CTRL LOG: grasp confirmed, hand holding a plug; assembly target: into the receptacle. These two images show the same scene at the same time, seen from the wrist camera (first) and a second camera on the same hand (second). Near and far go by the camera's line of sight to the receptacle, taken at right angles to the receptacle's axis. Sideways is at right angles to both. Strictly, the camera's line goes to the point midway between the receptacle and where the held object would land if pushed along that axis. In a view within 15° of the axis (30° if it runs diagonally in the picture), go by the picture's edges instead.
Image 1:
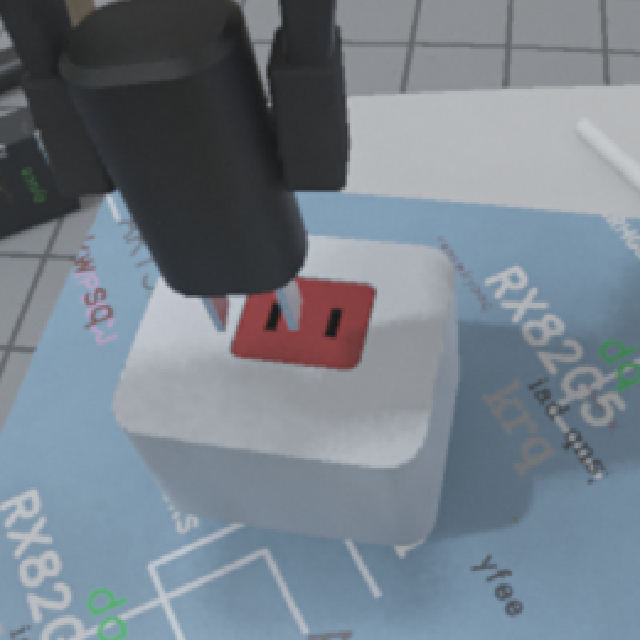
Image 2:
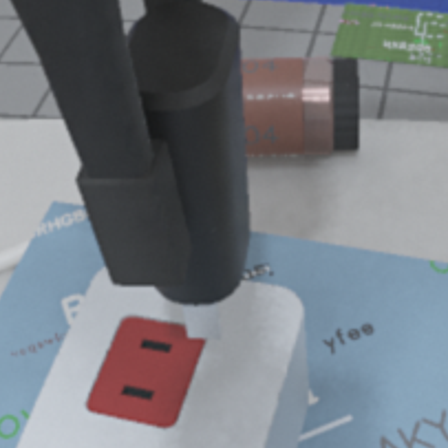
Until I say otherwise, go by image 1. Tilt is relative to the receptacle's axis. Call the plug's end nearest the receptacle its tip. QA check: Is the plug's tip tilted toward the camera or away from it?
The tip is tilted 2° away from the camera.
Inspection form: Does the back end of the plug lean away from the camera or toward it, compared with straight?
The back end leans 2° toward the camera.
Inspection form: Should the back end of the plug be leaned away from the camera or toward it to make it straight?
The back end should be leaned 2° away from the camera.
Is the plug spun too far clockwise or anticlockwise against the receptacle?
anticlockwise
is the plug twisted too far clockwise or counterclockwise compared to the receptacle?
counterclockwise
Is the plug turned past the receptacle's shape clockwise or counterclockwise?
counterclockwise
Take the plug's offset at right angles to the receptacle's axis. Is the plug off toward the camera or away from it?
toward
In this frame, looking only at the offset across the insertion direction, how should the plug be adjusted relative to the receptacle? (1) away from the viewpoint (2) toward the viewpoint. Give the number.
1
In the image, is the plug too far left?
Yes
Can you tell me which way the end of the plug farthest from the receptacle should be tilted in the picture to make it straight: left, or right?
Right
